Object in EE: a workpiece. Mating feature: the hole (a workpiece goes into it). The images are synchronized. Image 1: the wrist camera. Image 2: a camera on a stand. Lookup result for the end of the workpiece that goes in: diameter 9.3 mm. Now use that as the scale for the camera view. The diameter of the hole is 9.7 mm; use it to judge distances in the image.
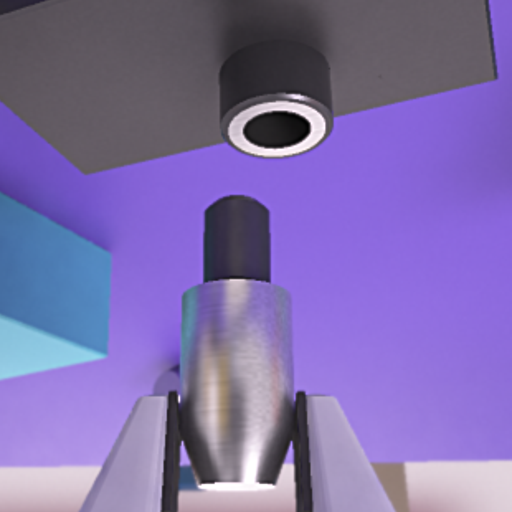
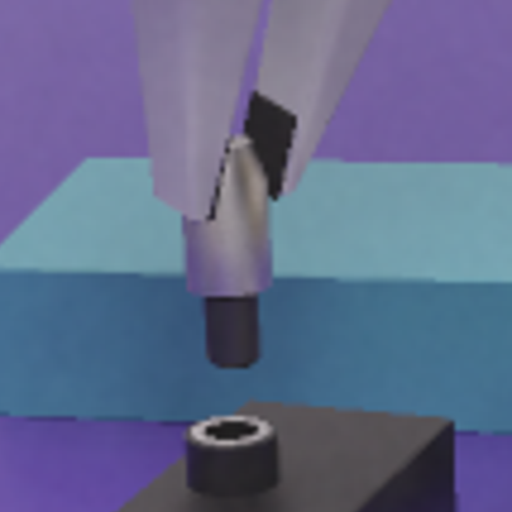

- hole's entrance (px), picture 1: (277, 130)
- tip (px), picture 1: (236, 205)
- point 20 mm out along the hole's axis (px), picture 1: (283, 260)
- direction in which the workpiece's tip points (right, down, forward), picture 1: [0.00, -0.94, 0.33]
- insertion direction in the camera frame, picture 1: [-0.02, -0.93, 0.36]
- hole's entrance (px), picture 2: (230, 430)
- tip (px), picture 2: (234, 364)
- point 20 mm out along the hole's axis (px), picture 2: (225, 319)
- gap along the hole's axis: 9.6 mm
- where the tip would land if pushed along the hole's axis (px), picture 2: (237, 416)
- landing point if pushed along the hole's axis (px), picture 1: (235, 146)
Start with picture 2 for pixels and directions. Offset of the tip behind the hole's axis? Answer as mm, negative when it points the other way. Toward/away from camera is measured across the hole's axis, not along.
7.1
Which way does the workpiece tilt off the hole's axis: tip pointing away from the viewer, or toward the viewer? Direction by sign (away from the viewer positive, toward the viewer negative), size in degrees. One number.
-2
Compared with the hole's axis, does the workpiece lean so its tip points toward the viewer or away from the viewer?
toward
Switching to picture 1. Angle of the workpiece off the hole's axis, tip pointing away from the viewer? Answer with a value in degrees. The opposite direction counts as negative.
-2
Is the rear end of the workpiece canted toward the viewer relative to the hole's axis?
no
